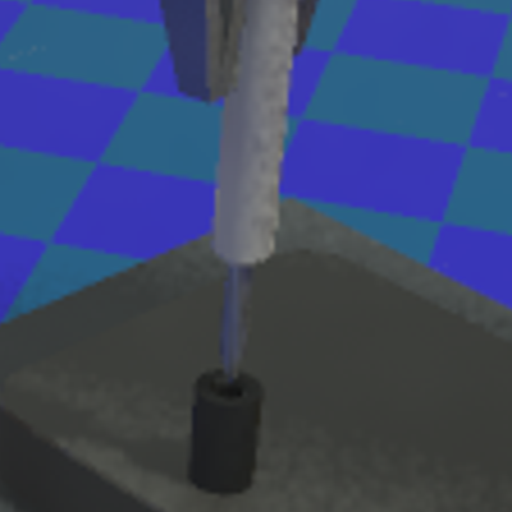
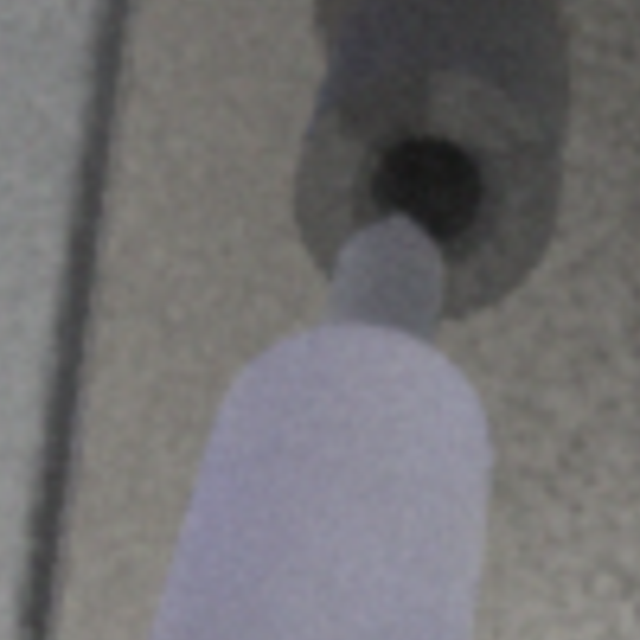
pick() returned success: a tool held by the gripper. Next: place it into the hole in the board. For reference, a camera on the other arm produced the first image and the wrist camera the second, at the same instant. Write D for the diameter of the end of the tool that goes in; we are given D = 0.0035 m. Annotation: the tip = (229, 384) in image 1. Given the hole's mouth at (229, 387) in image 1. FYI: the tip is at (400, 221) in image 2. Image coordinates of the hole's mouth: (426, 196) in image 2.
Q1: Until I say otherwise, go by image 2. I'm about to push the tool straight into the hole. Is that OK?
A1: Not yet. Shift the tool 0.7 mm right and 0.7 mm to the near side. Then guide it straight in.
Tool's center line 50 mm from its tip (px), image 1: (262, 28)
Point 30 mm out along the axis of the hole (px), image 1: (248, 181)
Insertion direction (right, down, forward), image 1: [-0.05, 0.86, 0.50]
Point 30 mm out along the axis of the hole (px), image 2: (355, 567)
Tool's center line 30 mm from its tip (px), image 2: (320, 605)
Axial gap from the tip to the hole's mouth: 1.1 mm
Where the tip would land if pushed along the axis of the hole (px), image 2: (402, 211)
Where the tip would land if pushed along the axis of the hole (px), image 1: (228, 391)
